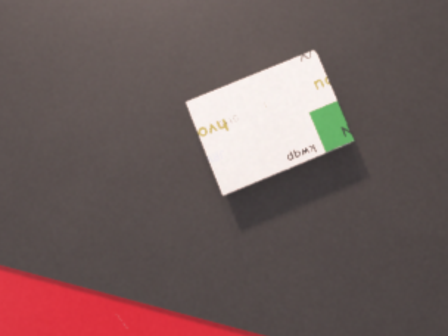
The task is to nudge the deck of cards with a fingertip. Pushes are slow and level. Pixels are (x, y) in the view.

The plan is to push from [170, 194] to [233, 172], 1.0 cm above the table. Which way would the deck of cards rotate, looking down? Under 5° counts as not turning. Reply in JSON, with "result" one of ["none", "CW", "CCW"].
{"result": "CCW"}

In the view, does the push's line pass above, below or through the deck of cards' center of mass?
Below it

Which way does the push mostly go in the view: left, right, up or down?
right
